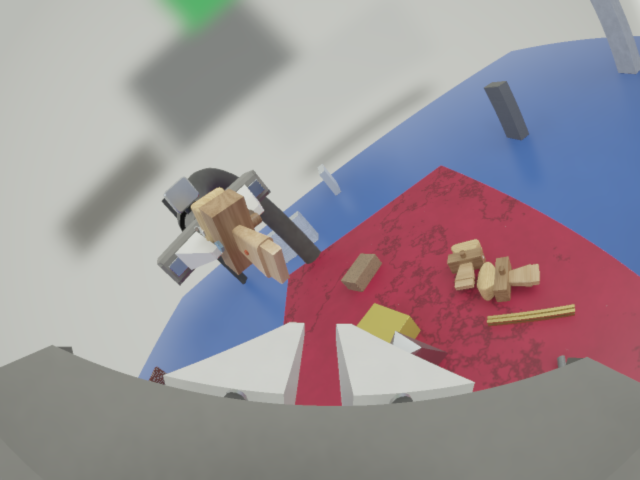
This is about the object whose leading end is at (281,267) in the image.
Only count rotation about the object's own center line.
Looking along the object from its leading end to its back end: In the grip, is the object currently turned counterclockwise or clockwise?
Clockwise
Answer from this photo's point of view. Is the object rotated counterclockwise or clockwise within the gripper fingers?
Clockwise
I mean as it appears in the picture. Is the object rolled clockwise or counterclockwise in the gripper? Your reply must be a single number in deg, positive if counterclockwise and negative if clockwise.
-12
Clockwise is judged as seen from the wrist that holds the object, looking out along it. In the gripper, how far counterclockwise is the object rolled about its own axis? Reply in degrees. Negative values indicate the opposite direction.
12
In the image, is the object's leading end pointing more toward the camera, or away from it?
Toward
